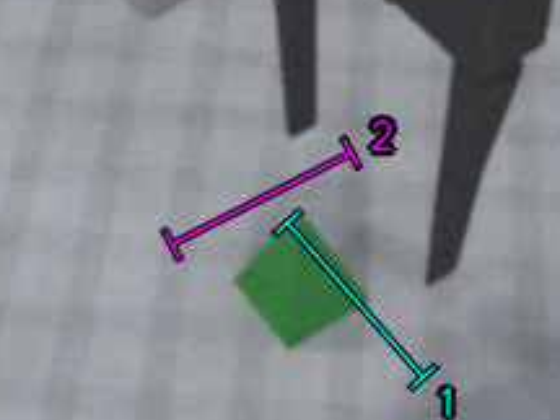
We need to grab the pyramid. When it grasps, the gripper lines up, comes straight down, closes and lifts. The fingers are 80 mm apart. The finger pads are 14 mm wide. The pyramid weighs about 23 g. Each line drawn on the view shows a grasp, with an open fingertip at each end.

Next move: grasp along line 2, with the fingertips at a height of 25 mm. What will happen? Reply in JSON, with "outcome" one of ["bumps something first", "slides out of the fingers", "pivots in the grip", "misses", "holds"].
{"outcome": "misses"}
